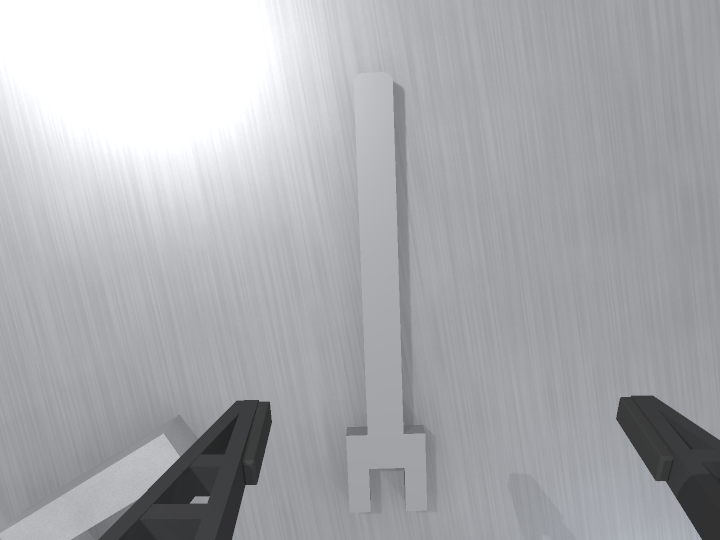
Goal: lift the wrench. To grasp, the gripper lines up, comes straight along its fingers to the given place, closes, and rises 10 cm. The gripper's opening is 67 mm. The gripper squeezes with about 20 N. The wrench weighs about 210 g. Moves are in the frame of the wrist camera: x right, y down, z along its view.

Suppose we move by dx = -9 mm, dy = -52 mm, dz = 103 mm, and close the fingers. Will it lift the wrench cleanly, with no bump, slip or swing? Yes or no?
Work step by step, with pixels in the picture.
Open fingertips: (291, 204) and (469, 201)
Their height above the table: 19 mm
Way in: clear.
Between the pads: nothing. They close 10 mm short of it.
Answer: No
